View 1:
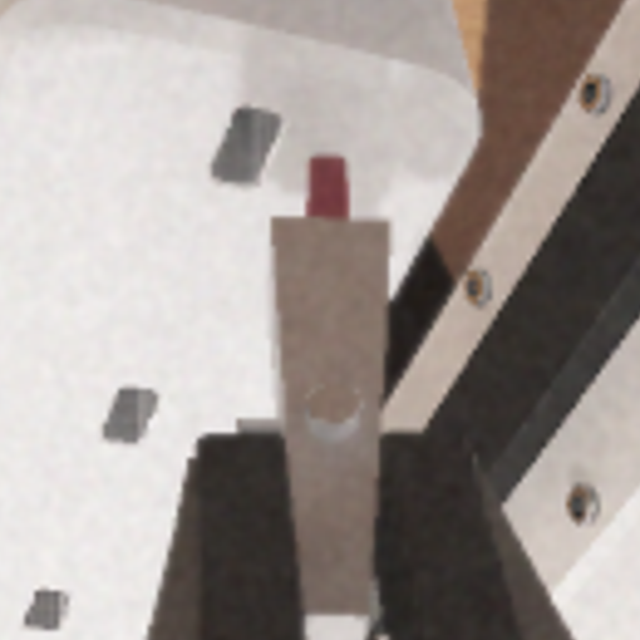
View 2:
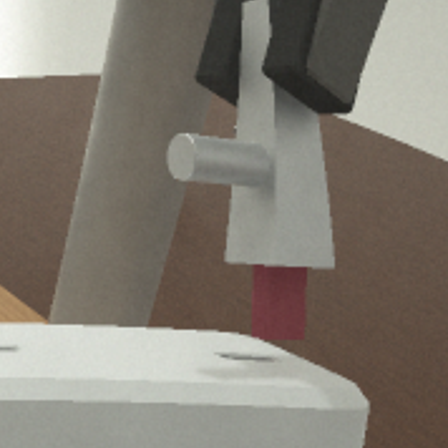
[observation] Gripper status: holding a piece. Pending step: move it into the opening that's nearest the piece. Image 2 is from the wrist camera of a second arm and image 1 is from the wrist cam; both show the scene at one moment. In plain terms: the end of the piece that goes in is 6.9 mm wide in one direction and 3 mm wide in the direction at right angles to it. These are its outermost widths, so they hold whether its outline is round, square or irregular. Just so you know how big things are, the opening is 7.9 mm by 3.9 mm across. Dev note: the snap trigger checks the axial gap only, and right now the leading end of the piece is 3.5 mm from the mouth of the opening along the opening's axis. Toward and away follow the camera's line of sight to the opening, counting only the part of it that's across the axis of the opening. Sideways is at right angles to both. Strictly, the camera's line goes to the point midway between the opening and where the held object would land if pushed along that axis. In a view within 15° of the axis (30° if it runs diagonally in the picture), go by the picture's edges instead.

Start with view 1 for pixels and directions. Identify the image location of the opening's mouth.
(246, 149)
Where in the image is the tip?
(326, 187)
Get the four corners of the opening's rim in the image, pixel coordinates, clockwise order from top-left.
(237, 106), (286, 117), (254, 190), (206, 180)
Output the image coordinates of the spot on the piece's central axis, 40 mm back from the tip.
(330, 636)
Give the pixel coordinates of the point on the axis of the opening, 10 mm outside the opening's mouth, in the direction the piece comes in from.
(253, 238)
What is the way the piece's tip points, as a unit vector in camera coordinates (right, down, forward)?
[0.07, -0.82, 0.56]
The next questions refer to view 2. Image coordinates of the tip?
(278, 338)
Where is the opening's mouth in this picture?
(248, 356)
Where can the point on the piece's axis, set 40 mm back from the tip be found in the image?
(270, 4)
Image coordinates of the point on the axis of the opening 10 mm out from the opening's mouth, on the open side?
(255, 277)
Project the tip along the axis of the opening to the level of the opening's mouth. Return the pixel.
(275, 367)
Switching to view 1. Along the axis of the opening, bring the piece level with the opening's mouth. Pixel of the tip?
(322, 157)
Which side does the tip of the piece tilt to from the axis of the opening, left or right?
right
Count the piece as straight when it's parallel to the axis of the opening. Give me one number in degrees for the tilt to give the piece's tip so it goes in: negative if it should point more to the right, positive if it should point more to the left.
+4°
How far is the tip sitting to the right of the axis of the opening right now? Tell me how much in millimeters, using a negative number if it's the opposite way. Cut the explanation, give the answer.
5.8
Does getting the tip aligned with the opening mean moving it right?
no
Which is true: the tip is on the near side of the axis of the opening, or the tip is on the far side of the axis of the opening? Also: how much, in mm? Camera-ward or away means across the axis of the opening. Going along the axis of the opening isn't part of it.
far side, 1.6 mm
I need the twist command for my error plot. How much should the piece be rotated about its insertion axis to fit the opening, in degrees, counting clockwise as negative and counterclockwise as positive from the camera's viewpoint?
-18°
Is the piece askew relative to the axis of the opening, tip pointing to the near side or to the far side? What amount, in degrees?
near side, 1°
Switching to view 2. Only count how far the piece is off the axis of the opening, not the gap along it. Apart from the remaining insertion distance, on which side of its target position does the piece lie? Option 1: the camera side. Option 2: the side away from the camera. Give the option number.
1
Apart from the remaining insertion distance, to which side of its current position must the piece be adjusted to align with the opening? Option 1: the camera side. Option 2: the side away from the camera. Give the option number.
2
